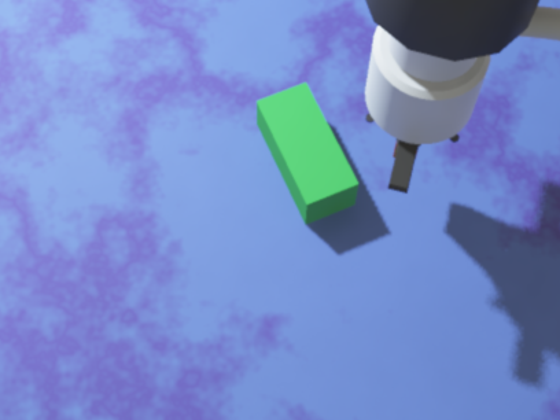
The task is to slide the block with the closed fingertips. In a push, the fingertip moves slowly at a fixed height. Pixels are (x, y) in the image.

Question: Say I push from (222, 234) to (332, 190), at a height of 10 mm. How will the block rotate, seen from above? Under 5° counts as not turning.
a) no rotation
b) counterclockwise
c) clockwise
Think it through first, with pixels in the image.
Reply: In the image, it goes mostly right.
The center of mass is at (305, 153).
The push's line passes below the center of mass.
Pushing right, below the center of mass, turns it counterclockwise.
Answer: b
